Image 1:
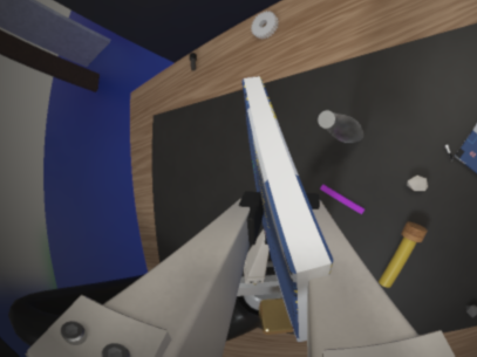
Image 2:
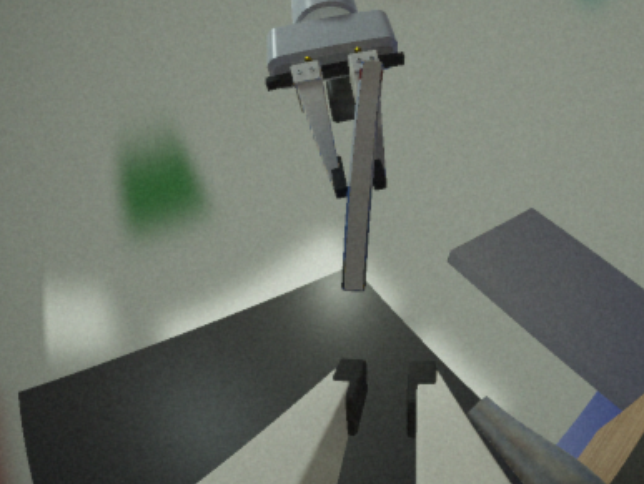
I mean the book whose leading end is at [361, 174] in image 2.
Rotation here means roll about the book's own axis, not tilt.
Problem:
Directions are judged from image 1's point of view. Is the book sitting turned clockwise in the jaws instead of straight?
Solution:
no
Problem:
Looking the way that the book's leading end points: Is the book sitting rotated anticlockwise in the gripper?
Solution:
yes
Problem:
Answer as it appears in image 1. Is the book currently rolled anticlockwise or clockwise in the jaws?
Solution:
anticlockwise
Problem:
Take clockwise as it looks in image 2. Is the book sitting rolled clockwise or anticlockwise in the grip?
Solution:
clockwise
